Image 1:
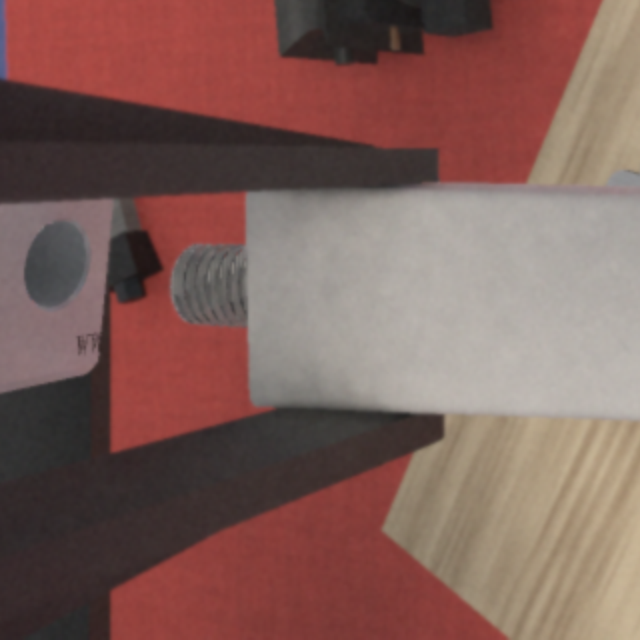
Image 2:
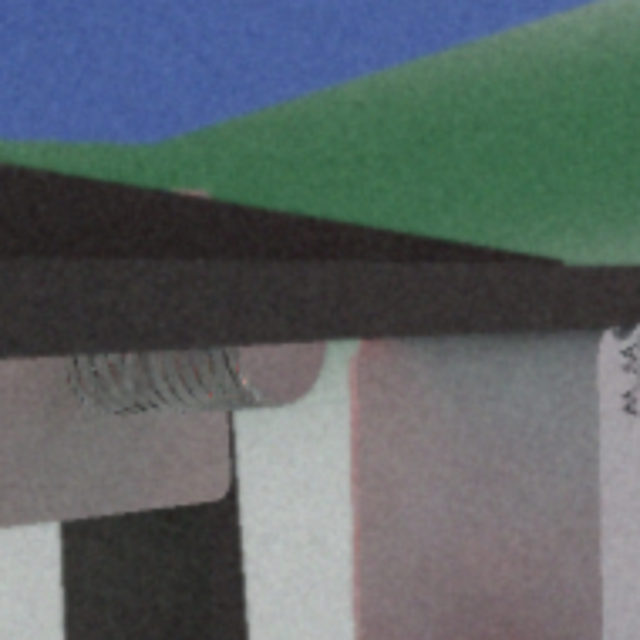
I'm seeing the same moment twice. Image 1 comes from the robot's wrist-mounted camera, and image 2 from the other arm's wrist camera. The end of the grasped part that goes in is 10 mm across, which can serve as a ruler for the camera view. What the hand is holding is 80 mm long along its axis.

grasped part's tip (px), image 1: [195, 284]
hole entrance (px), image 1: [58, 264]
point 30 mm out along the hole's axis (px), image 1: [269, 308]
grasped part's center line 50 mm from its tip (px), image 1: [571, 294]
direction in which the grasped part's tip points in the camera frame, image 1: [-0.89, 0.02, 0.47]
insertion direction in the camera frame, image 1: [-0.90, -0.13, 0.42]
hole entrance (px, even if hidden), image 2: [454, 475]
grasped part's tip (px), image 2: [283, 338]
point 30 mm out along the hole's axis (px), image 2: [96, 470]
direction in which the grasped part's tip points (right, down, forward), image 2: [0.86, -0.08, -0.50]
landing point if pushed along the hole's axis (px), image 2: [444, 336]
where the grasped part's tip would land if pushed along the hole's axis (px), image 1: [111, 267]
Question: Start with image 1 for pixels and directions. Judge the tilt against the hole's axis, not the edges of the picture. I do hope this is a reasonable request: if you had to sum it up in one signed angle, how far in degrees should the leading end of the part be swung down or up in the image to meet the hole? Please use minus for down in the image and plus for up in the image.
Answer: +8°
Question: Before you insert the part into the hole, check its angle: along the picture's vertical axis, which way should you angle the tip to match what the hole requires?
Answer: Up
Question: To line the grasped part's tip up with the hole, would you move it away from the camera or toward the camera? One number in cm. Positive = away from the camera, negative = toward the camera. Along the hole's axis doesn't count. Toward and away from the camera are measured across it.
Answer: -0.96
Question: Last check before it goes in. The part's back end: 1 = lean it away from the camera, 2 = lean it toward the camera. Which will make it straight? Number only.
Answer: 1
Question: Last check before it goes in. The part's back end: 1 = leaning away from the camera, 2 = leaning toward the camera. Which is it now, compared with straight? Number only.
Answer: 2
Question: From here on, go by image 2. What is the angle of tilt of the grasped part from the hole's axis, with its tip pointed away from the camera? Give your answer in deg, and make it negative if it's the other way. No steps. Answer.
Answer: -9
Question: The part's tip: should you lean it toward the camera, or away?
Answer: away
